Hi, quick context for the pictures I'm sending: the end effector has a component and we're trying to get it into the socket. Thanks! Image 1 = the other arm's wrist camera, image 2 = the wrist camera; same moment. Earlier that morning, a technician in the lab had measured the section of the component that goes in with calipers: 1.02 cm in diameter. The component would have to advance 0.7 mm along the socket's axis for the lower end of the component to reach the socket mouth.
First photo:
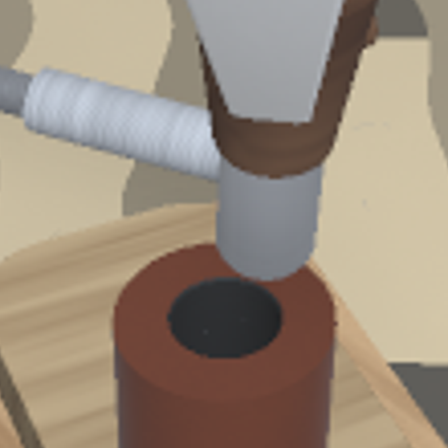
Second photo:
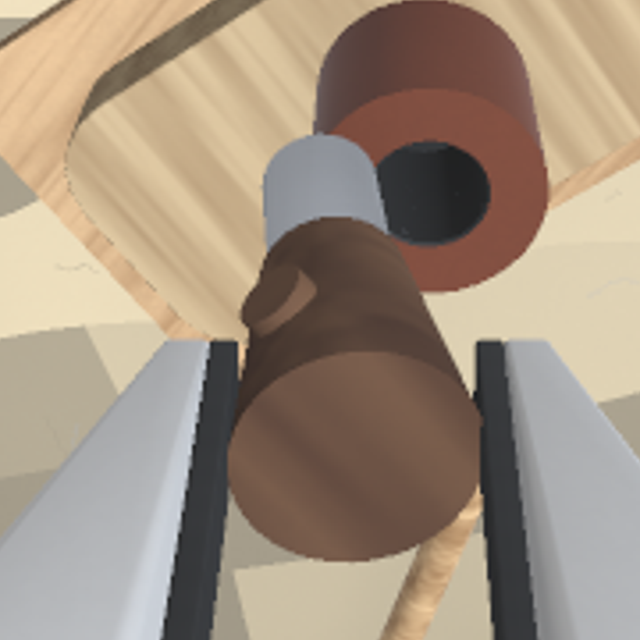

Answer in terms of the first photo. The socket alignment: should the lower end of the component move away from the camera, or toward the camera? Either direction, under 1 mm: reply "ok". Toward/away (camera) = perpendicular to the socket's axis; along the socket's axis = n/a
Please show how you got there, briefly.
The first photo: tip at (265, 247), socket at (225, 316)
The second photo: tip at (318, 178), socket at (428, 194)
Let g be the gap along the axis, d the offset away from the first photo's camera, and s the offset to the right in the first photo
s ≈ 3.8 mm
In the first photo it looks 7.1 mm out along the axis: 0.7 g + 0.71 d - 0.01 s = 7.1
In the second photo it looks -9.7 mm across the axis (right is positive): -0.99 d - 0.1 s = -9.7
Solving: g = 0.6 mm, d = 9.4 mm
So: toward
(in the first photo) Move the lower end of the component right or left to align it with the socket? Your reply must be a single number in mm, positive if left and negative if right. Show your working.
Tip at (265, 247), socket at (225, 316)
Gap along the axis ≈ 0.7 mm
Pushed straight in, it lands at (265, 251)
Its miss has a component of 37.6 px right
Scale that way ≈ 10.02 px/mm
Offset = 37.6 / 10.02 = 3.8 mm
So: 3.8
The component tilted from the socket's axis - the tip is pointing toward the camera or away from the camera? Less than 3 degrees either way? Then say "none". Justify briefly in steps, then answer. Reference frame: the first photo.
Tip at (265, 247)
10 mm back along its center line: (270, 180)
If it were straight, that would be at (267, 172)
The difference has a component of 7.5 px toward the camera
At about 6.54 px/mm, that's 7.5 / 6.54 = 1.1 mm
Its rear end leans asin(1.1 / 10) = 6° that way, so its tip points away from the camera
So: away
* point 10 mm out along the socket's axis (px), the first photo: (226, 241)
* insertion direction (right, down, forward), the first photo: [-0.10, 0.79, 0.61]
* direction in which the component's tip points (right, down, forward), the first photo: [-0.13, 0.71, 0.69]
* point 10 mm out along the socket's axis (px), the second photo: (432, 259)
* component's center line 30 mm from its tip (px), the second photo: (347, 387)
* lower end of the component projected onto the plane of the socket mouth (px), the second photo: (318, 174)
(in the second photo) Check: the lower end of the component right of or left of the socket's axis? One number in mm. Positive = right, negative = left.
-9.9
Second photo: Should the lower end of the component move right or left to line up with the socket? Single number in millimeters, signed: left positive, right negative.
-9.9
